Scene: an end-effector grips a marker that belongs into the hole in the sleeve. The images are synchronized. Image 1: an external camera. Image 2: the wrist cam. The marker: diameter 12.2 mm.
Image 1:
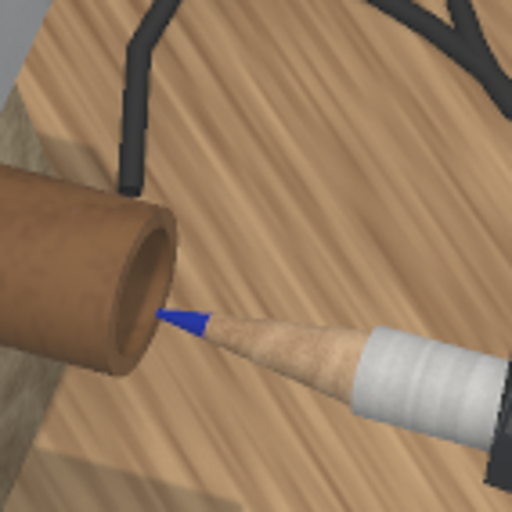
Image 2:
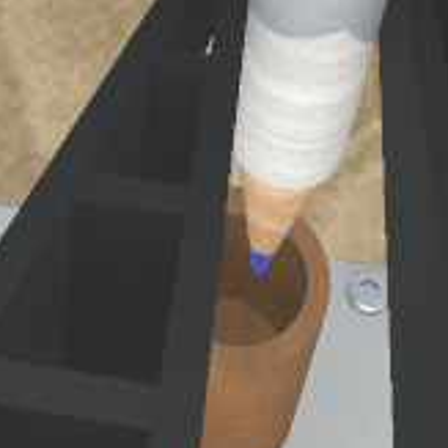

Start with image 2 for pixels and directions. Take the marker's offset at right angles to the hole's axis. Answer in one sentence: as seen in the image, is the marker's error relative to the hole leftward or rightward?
Its error is rightward.
